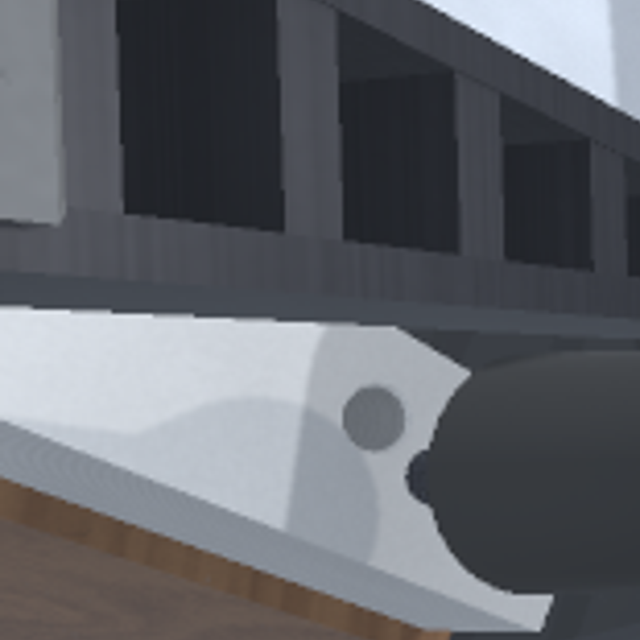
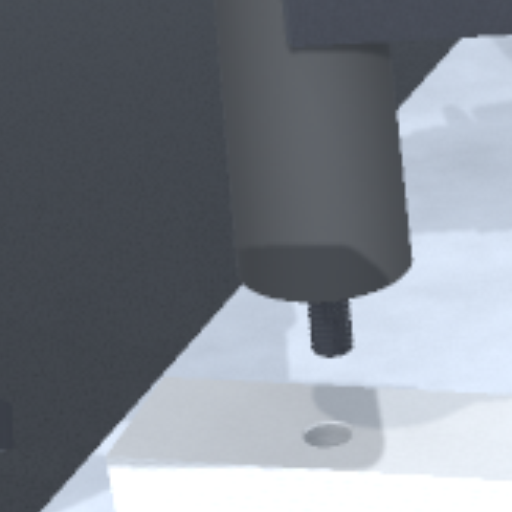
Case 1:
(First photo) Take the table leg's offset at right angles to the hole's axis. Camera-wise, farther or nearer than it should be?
Nearer
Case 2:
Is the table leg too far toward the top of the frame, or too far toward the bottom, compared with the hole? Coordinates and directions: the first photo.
Too far toward the bottom
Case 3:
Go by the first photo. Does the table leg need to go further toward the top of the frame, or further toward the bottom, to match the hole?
Further toward the top
